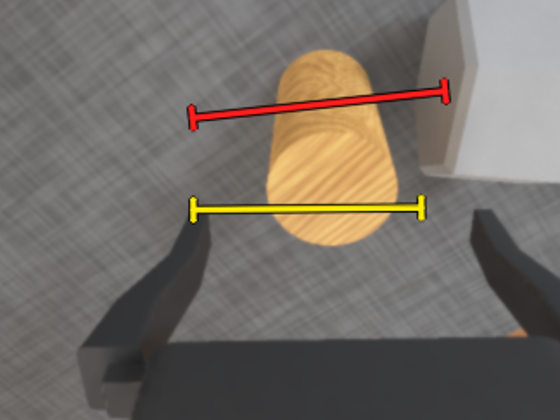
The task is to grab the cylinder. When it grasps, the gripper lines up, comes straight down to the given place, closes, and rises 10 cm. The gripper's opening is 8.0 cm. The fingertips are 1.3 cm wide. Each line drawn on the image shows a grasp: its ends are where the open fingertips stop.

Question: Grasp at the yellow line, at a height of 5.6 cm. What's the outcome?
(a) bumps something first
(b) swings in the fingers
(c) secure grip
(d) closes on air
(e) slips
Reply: e
